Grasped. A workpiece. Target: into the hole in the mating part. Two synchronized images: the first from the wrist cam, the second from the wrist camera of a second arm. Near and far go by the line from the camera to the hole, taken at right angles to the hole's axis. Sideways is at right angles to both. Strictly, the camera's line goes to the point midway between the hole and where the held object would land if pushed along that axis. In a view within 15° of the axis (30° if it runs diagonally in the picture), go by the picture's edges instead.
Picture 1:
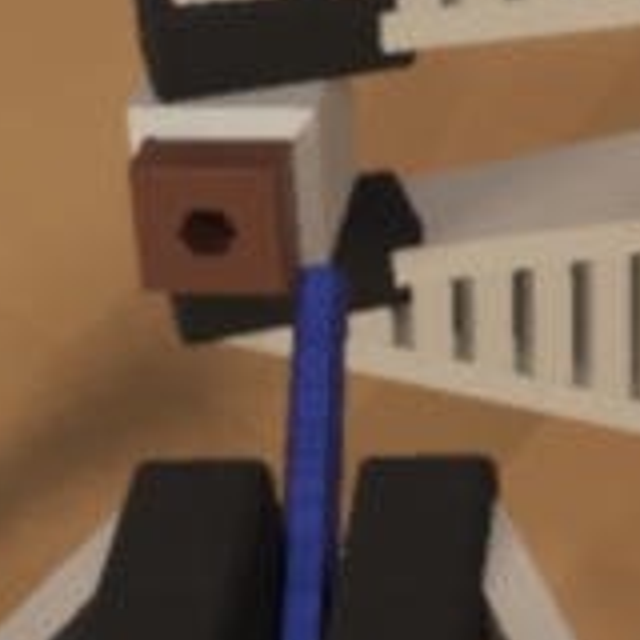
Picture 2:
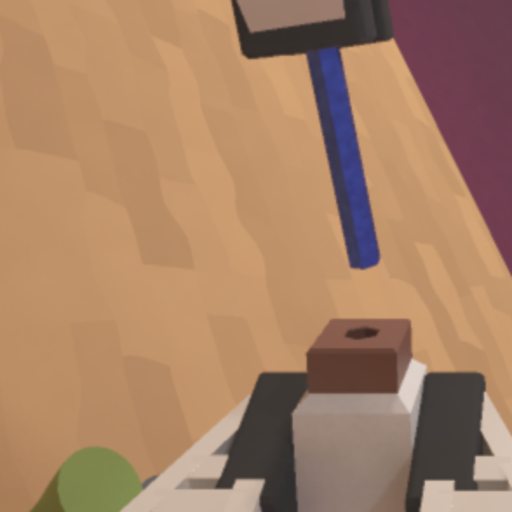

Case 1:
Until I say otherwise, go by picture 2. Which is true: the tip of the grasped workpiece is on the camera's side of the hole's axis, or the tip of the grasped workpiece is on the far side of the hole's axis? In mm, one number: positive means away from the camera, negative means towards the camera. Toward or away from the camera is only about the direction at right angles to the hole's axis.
-10.5

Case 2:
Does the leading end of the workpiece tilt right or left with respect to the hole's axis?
Right

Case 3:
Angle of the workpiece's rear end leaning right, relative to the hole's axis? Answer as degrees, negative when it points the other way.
-8

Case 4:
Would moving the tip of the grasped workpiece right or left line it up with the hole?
Left

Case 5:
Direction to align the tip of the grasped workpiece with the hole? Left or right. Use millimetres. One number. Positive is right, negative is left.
-0.8

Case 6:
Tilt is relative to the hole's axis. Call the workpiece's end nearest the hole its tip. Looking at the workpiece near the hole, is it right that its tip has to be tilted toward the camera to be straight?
Yes
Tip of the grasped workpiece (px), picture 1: (322, 280)
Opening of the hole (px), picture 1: (208, 234)
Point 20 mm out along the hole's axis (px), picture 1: (136, 399)
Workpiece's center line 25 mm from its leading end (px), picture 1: (308, 569)
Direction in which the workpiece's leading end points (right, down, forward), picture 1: [-0.11, -0.49, 0.86]
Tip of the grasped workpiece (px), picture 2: (365, 264)
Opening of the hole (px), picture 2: (361, 332)
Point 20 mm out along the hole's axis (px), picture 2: (353, 163)
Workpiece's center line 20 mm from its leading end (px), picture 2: (327, 72)
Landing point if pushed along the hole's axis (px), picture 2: (370, 366)
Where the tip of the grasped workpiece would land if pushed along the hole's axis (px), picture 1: (348, 198)
